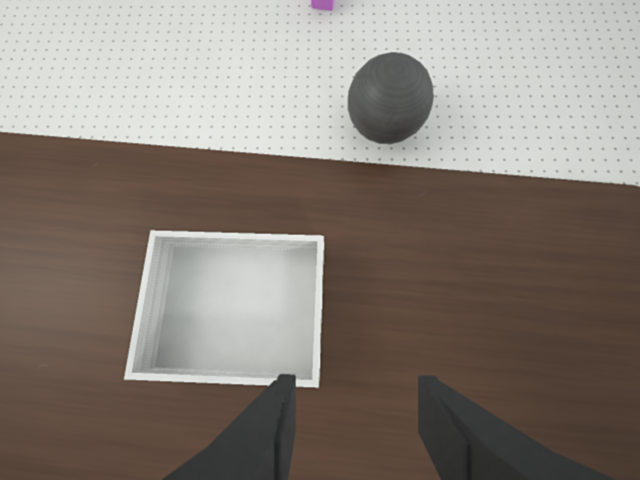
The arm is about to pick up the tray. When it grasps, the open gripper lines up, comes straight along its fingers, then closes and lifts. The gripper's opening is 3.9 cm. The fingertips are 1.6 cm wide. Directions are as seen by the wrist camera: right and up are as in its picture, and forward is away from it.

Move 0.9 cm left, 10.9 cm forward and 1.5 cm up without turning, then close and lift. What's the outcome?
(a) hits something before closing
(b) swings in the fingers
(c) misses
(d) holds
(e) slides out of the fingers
c

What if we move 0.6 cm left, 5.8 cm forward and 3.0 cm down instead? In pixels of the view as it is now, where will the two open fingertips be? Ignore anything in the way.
[293, 404] and [371, 405]

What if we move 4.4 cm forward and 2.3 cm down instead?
[303, 406] and [388, 407]

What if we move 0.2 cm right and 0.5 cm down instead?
[300, 417] and [422, 419]

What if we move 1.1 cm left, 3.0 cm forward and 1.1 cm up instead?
[275, 341] and [370, 341]

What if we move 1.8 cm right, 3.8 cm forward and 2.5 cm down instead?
[343, 416] and [432, 417]

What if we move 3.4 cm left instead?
[191, 403] and [312, 404]
